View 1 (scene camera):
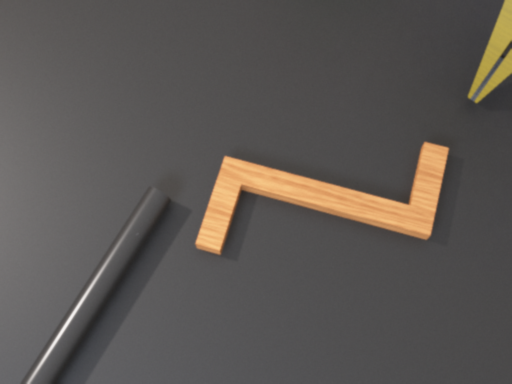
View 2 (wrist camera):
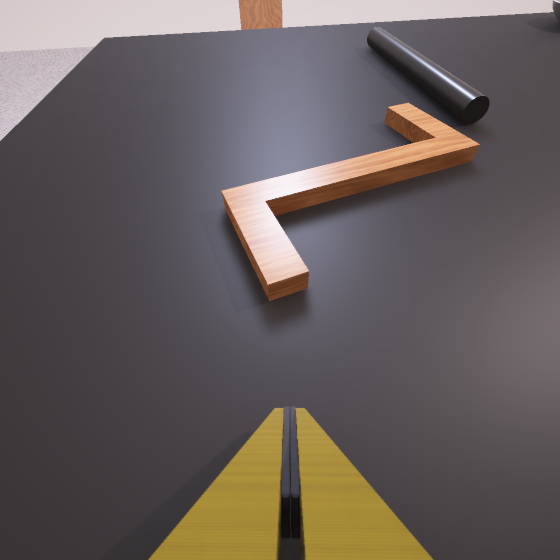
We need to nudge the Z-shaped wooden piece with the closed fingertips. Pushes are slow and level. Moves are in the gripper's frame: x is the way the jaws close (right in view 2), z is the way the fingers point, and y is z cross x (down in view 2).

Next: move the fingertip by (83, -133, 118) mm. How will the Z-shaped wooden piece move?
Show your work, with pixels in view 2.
The push goes from (289, 419) to (409, 145).
In view 2, it goes mostly up.
The center of mass is at (357, 174).
The push's line passes right of the center of mass.
Pushing up, right of the center of mass, turns it counterclockwise.
Answer: It slides, and turns counterclockwise by about 15° (seen from above).

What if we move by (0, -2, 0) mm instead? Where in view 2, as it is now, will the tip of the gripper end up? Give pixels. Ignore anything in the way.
(289, 413)
